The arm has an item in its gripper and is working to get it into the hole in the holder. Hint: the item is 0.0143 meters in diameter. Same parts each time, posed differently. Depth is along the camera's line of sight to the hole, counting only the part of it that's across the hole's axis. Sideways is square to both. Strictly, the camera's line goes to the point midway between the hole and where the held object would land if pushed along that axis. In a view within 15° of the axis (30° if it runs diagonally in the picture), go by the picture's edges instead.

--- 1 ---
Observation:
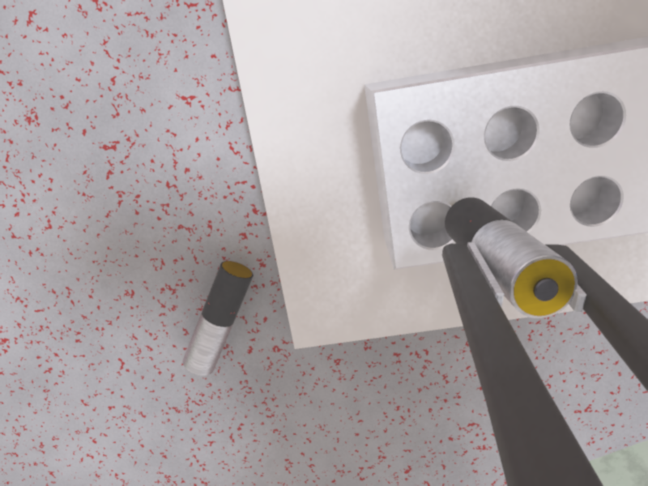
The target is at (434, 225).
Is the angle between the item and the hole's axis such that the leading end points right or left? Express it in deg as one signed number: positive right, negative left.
-3.8
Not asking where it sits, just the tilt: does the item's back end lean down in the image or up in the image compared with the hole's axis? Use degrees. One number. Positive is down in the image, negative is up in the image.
-1.1
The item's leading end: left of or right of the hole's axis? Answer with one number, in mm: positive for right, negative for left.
7.6
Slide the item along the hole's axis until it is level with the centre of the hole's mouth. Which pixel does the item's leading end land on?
(459, 210)

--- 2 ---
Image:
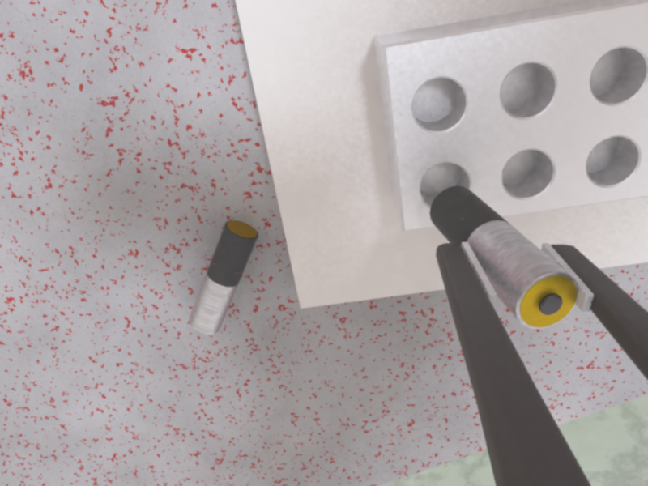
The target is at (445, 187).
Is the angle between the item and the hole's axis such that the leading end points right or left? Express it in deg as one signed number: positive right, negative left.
-8.5
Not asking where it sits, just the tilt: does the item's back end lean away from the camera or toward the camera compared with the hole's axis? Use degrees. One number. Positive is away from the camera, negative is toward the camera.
8.3
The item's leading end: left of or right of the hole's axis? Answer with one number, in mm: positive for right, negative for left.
-1.3
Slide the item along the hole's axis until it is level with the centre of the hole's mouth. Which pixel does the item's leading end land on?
(444, 194)

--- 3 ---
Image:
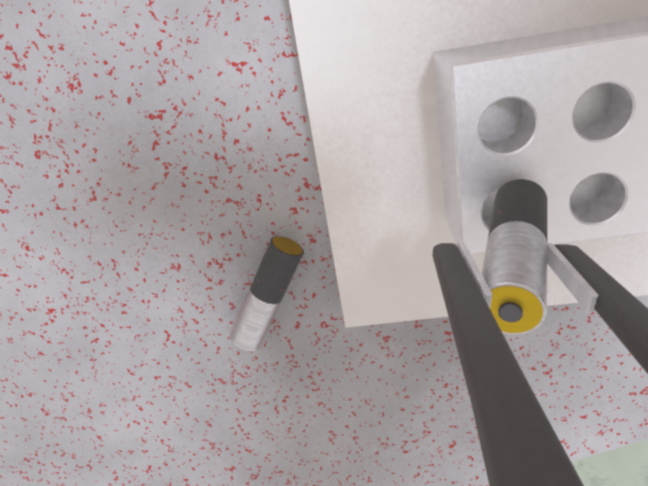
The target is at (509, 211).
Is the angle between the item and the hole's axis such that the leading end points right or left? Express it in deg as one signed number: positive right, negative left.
16.6
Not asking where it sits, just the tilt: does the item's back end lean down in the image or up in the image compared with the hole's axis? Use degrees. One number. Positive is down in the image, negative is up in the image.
8.5
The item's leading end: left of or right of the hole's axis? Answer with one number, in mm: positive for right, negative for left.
2.0
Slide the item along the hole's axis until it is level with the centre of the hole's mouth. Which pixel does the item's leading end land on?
(518, 197)

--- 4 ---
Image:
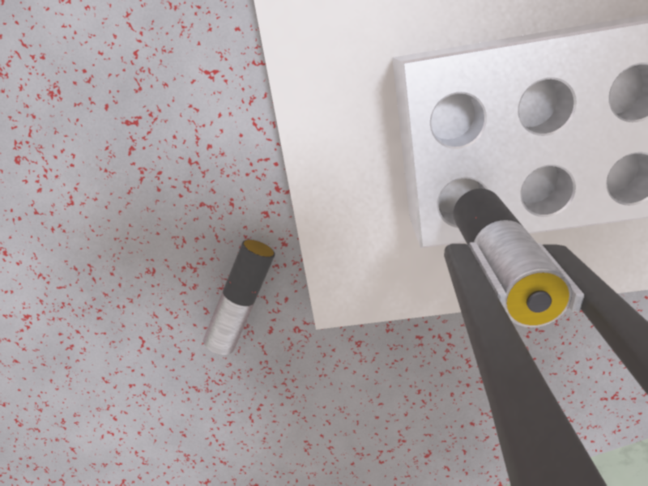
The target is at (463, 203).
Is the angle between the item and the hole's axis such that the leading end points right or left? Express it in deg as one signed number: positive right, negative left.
-1.8
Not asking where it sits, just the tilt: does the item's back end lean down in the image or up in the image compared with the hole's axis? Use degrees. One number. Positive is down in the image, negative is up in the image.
4.1
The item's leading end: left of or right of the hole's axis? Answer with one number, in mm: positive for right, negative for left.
2.2
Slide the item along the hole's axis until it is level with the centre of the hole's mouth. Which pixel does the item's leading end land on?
(471, 202)

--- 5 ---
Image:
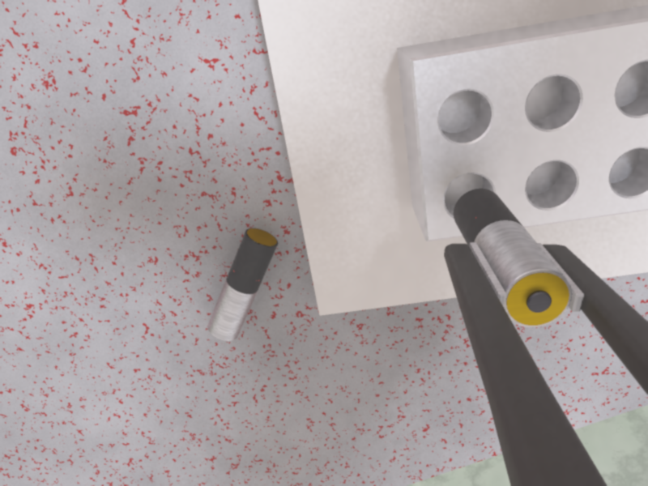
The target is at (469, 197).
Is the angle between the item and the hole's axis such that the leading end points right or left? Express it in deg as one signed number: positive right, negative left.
0.1
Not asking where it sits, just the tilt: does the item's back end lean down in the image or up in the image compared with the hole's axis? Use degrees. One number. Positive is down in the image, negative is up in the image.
0.0
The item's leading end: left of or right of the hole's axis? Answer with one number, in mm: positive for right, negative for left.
-0.3
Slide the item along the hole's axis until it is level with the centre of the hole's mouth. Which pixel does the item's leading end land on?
(468, 197)

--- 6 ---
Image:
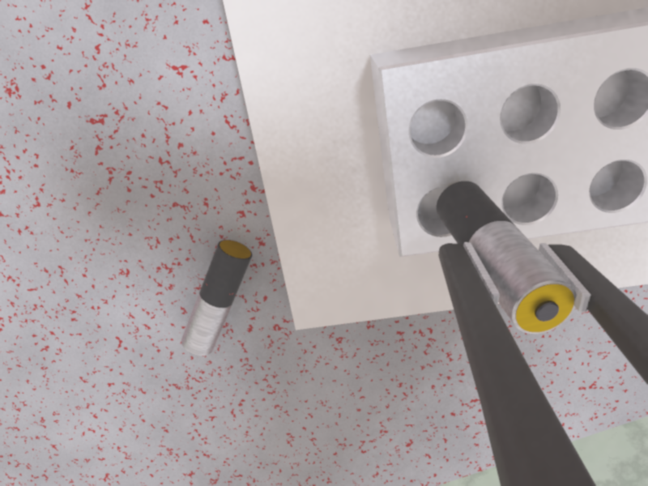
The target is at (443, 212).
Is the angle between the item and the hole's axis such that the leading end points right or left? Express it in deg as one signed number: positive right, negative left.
-4.3
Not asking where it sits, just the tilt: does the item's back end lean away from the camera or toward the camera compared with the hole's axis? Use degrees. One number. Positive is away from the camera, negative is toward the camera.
9.9
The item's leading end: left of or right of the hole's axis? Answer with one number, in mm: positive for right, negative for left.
5.2
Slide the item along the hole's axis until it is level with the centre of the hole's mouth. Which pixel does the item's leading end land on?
(457, 199)

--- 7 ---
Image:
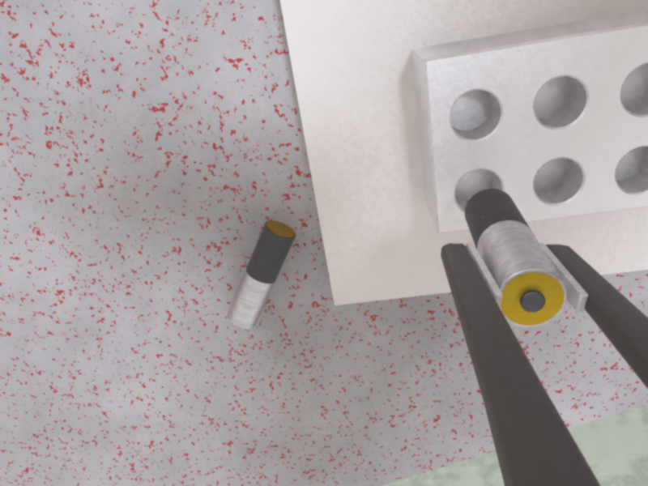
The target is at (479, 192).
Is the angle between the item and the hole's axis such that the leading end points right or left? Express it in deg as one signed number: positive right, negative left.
3.4
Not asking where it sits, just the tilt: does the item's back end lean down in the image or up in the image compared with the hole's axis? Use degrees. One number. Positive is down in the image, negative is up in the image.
0.0
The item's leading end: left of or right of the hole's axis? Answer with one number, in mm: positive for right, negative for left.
-1.4
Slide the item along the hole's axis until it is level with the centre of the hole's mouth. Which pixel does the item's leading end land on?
(475, 189)

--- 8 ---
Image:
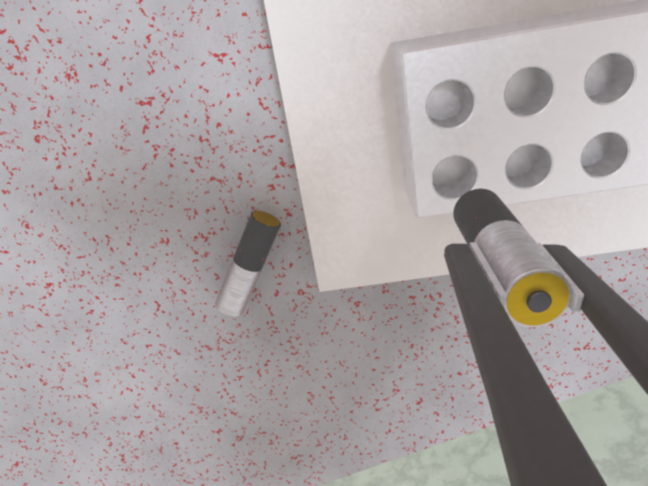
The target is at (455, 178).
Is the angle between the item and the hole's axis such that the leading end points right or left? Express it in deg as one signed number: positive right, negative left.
0.0
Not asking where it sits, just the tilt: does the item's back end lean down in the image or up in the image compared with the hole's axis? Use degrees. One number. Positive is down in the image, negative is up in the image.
0.0
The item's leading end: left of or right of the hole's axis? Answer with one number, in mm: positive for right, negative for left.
0.0
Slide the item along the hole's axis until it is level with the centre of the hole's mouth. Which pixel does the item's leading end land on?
(455, 178)
